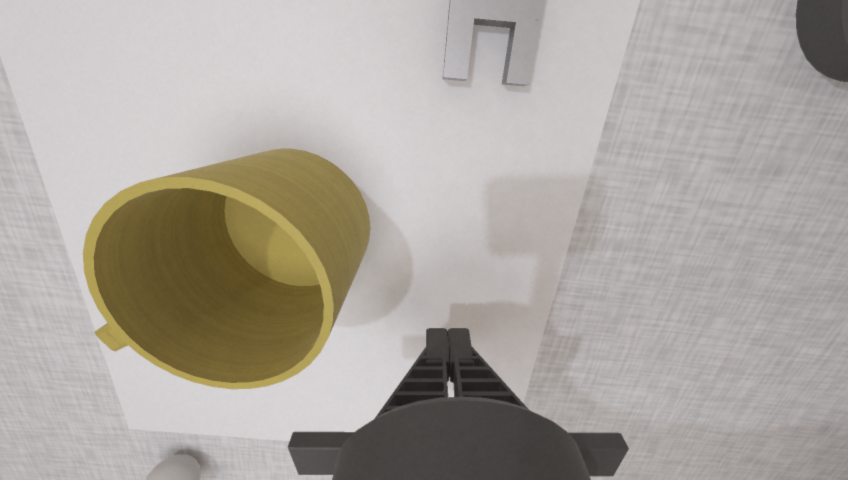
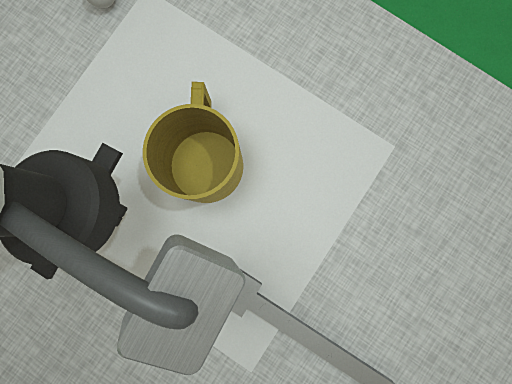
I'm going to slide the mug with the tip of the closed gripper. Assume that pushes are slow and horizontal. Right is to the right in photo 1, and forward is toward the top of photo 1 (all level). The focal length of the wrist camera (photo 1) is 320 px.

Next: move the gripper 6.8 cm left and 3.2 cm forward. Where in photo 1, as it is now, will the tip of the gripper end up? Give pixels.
(304, 281)

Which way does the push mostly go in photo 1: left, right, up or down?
left

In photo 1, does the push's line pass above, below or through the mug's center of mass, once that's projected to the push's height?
Through it

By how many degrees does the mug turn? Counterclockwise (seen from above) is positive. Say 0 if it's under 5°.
0

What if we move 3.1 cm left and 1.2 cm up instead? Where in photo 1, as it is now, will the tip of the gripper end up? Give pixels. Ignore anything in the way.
(383, 355)

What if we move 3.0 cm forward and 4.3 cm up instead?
(456, 349)

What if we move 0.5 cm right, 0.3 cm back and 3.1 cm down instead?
(452, 308)

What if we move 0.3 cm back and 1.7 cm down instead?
(445, 322)
